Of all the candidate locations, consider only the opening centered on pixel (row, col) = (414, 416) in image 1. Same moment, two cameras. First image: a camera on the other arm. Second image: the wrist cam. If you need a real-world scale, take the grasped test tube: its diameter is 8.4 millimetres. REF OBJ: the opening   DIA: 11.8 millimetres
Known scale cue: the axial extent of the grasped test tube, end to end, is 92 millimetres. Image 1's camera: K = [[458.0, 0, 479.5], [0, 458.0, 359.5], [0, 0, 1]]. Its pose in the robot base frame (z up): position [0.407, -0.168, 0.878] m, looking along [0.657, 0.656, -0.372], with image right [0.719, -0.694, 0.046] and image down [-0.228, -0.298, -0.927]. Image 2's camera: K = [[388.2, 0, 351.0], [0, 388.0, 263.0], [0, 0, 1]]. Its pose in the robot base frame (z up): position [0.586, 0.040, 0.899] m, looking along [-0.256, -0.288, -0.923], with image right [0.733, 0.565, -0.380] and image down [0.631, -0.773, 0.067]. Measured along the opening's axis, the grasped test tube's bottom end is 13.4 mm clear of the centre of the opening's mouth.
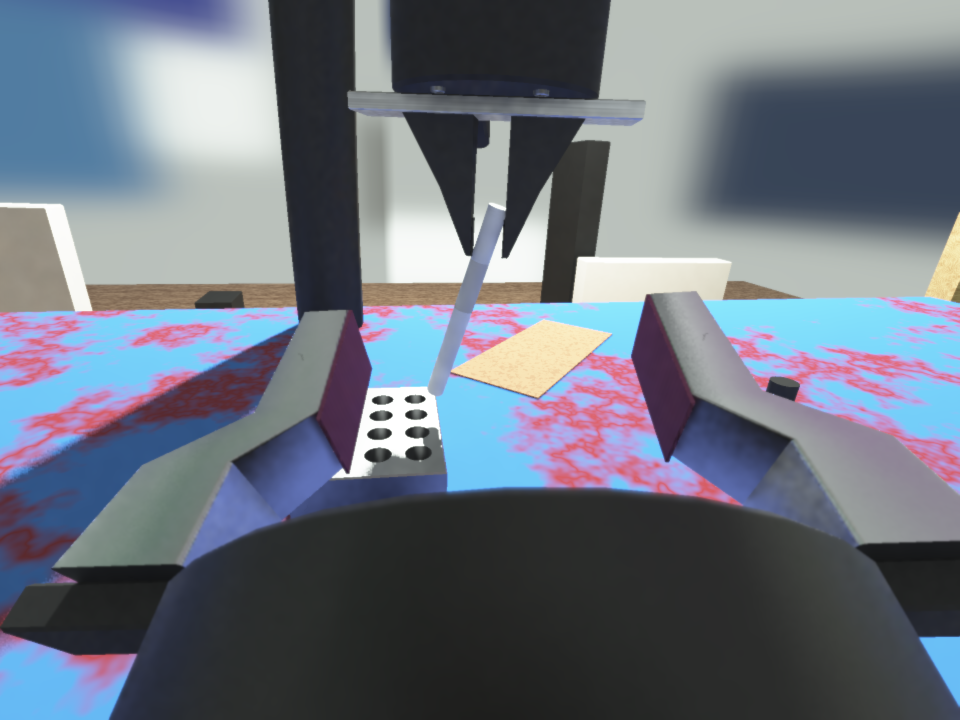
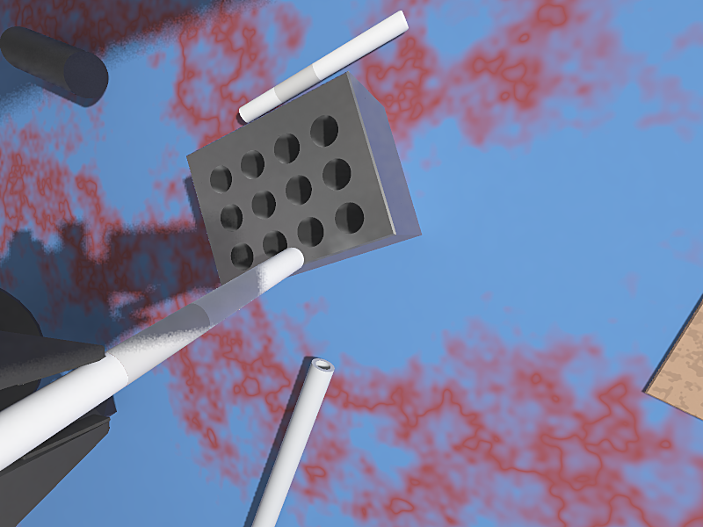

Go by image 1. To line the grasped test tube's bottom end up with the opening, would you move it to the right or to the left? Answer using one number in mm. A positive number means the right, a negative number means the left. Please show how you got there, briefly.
Tip at (434, 391), opening at (416, 414)
Gap along the axis ≈ 13.4 mm
Pushed straight in, it lands at (434, 415)
Its miss has a component of 18.3 px to the right
Scale that way ≈ 2.01 px/mm
Offset = 18.3 / 2.01 = 9.1 mm
Answer: -9.1
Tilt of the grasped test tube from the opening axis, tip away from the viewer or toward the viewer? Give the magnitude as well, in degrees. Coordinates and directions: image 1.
8° away
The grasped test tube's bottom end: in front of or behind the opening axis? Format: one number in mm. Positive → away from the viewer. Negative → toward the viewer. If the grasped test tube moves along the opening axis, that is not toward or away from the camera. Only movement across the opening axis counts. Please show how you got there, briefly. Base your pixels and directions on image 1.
Image 1: tip at (434, 391), opening at (416, 414)
Image 2: tip at (294, 257), opening at (310, 232)
Let g be the gap along the axis, d the offset away from image 1's camera, and s the offset to the right in image 1
s ≈ 9.1 mm
In image 1 it looks 10.9 mm out along the axis: 0.88 g + 0.48 d - 0.01 s = 10.9
In image 2 it looks 5.4 mm out along the axis: 0.47 g - 0.85 d - 0.24 s = 5.4
Solving: g = 13.3 mm, d = -1.5 mm
Answer: -1.5
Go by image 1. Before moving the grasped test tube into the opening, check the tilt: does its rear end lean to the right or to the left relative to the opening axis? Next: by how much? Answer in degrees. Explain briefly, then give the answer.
Tip at (434, 391)
50 mm back along its center line: (466, 301)
If it were straight, that would be at (435, 291)
The difference has a component of 29.7 px to the right
At about 2.24 px/mm, that's 29.7 / 2.24 = 13.3 mm
Its rear end leans asin(13.3 / 50) = 15° that way, so its tip points to the left
Answer: 15° right
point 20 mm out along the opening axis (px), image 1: (415, 378)
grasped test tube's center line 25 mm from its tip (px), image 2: (250, 285)
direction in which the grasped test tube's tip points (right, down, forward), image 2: [0.42, -0.35, 0.83]
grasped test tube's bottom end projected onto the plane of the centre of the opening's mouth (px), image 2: (312, 255)
